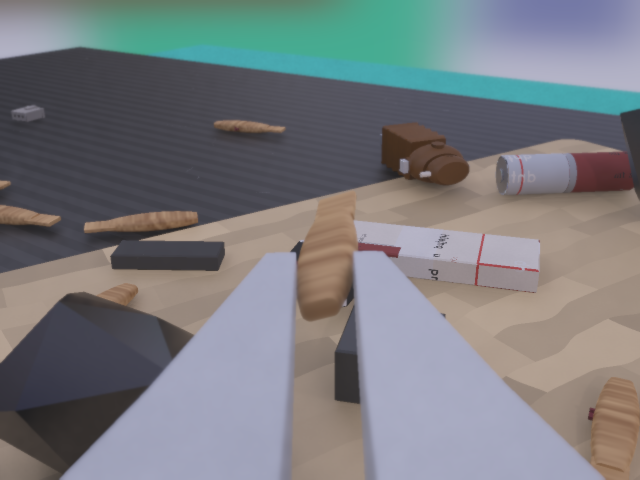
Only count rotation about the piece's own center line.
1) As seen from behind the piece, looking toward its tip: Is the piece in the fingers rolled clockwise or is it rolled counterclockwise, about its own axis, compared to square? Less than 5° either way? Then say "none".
Counterclockwise
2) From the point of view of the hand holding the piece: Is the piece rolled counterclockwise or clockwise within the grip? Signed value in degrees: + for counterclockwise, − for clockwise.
18
